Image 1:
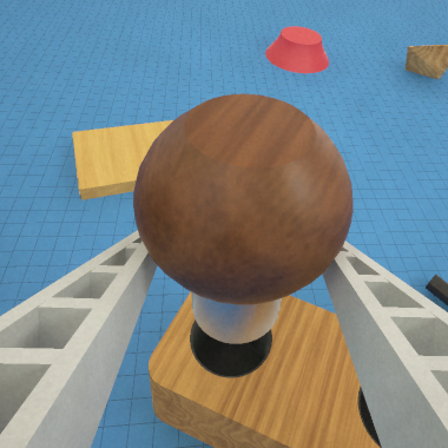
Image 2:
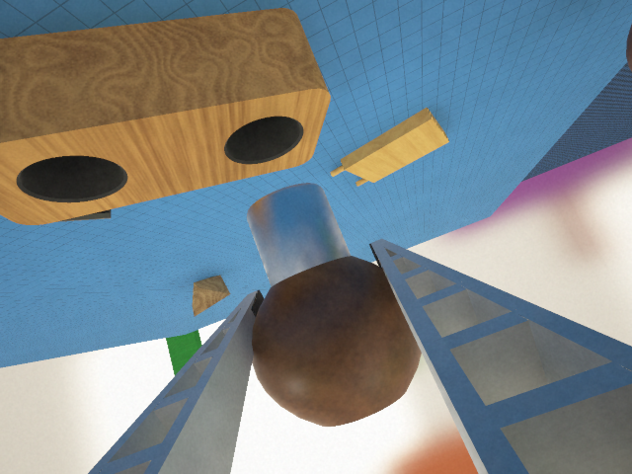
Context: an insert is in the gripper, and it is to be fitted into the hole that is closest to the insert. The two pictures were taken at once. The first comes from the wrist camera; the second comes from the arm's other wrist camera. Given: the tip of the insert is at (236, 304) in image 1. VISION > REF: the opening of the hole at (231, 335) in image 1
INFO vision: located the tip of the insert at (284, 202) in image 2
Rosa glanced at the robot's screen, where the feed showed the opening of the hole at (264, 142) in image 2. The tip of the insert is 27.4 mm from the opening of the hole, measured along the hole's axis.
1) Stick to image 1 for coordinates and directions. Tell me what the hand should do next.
Tilt the insert's rear end 2° to the right, pivoting on its tip. Move the insert 3 mm further from the camera. Then guide it straight in.
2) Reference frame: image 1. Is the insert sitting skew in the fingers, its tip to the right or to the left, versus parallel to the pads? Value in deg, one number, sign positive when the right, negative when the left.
0
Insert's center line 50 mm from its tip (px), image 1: (245, 198)
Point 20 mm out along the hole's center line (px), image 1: (235, 308)
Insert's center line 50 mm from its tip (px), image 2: (335, 333)
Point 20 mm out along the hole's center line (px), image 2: (280, 187)
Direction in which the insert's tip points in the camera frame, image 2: [-0.36, -0.91, 0.20]
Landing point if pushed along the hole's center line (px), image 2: (262, 138)
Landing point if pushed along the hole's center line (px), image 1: (230, 343)
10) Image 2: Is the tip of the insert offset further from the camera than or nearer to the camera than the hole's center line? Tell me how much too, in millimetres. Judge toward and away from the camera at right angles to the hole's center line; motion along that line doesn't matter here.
Nearer, 3 mm
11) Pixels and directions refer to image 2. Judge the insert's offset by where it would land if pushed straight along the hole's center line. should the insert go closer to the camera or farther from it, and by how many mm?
farther from the camera, 3 mm
